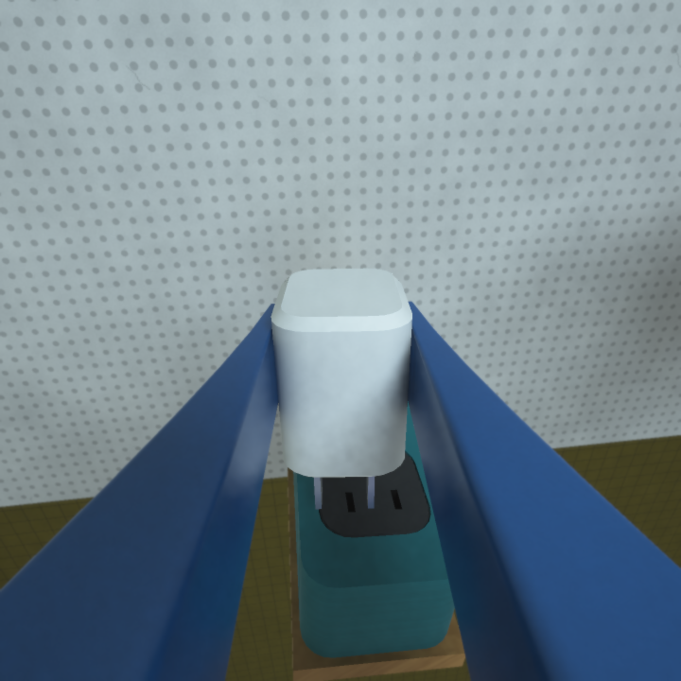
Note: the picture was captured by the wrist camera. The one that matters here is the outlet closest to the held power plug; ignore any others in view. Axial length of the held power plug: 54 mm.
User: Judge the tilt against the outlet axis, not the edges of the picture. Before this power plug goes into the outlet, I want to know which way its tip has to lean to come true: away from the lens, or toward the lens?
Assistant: Away from the lens
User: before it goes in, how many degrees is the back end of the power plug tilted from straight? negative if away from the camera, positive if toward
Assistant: -4°
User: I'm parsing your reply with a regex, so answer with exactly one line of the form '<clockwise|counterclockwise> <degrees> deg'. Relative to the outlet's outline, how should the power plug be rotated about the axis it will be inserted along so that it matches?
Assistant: counterclockwise 7 deg
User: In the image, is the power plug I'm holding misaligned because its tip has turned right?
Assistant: Yes
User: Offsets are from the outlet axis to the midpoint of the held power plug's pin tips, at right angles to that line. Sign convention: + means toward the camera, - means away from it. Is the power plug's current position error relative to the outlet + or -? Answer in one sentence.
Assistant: The error is +.
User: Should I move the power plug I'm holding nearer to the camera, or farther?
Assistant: I should move it farther.
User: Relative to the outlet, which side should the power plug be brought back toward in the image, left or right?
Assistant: Right
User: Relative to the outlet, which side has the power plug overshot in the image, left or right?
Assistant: Left
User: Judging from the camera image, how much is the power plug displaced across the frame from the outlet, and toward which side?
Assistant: 7 mm toward the left
